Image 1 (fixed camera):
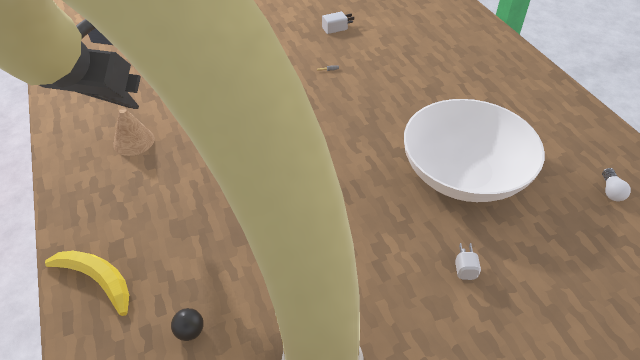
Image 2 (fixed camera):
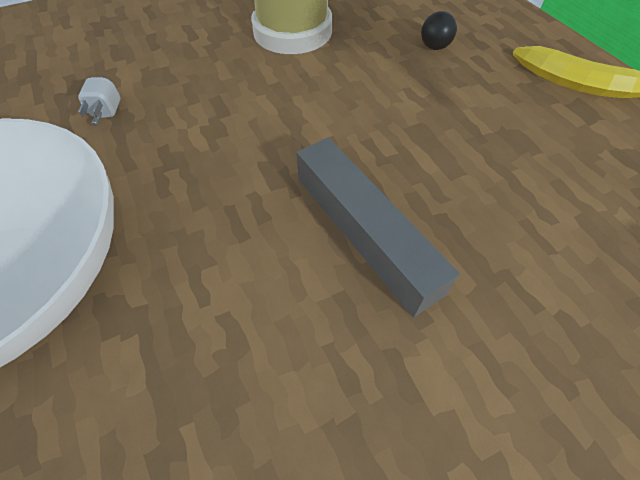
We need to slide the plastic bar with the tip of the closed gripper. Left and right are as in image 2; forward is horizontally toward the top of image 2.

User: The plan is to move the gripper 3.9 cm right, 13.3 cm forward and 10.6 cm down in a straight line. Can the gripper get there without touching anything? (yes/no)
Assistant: yes
